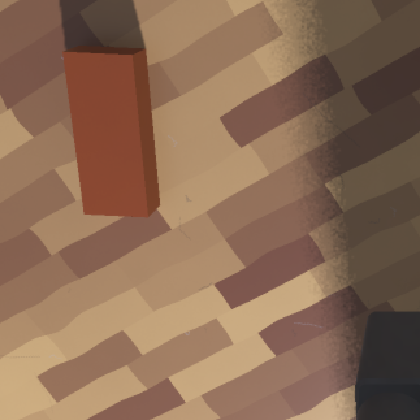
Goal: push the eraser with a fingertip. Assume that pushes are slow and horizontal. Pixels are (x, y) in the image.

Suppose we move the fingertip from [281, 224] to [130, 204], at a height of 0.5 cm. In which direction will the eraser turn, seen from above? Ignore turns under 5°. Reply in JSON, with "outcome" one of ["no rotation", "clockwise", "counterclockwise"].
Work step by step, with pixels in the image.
In the image, it goes mostly left.
The center of mass is at [114, 133].
The push's line passes below the center of mass.
Pushing left, below the center of mass, turns it clockwise.
Answer: {"outcome": "clockwise"}
